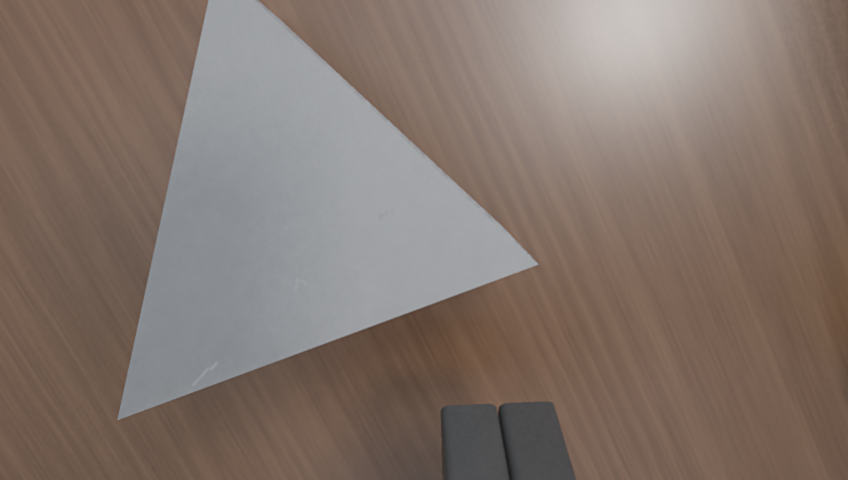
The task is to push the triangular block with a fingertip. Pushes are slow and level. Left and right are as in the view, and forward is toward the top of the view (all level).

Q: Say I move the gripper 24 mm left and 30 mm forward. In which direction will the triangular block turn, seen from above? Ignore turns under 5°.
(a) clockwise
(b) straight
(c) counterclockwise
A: b
